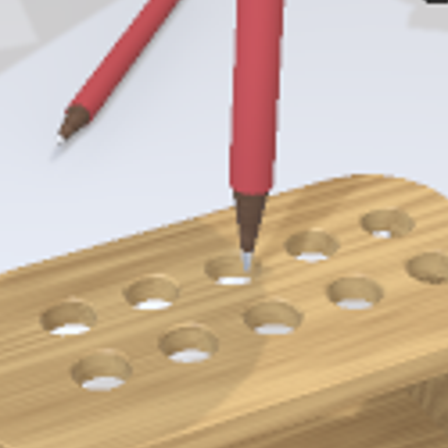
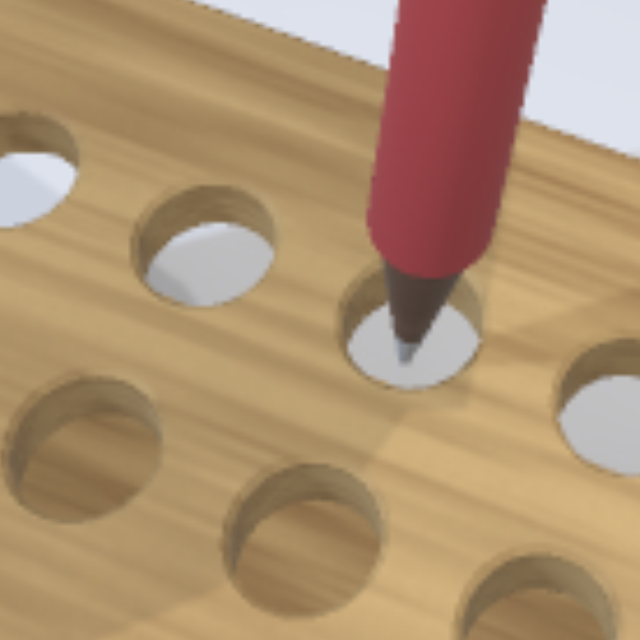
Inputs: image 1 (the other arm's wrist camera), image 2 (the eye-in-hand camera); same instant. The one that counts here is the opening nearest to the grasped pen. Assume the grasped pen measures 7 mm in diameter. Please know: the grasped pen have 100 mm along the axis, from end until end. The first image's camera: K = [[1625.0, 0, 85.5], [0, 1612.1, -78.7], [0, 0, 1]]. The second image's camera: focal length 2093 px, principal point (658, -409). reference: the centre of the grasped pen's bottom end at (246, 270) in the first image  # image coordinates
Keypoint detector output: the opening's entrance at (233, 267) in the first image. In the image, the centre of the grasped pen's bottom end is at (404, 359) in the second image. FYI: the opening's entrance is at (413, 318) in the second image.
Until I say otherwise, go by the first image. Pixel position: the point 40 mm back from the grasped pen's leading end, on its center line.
(258, 42)
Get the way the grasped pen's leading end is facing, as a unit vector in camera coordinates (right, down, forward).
[-0.01, 0.94, 0.34]
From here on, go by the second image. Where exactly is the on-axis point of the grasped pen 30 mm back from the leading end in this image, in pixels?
(459, 68)
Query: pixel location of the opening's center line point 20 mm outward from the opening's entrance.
(410, 129)
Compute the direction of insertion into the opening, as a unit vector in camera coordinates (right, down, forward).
[-0.07, 0.75, 0.66]
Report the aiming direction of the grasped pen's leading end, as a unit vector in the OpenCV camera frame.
[-0.17, 0.73, 0.66]
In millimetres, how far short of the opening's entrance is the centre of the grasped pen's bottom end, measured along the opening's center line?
1.0 mm
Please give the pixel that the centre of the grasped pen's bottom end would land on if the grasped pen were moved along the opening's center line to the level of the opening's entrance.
(404, 368)
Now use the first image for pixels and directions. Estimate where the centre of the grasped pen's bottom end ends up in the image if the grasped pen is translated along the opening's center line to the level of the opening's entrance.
(246, 275)
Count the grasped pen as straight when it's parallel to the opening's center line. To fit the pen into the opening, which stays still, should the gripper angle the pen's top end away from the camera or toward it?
Angle the top end 4 degrees toward the camera.
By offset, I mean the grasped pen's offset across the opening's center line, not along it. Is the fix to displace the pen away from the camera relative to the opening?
Yes
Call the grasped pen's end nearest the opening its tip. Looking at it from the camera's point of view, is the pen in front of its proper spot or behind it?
front
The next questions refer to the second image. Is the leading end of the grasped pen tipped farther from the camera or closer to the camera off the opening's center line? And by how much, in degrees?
farther, 1 degree
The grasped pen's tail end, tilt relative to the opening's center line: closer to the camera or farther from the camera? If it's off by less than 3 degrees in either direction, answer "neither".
neither
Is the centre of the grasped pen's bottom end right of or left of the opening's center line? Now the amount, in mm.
left, 0.6 mm
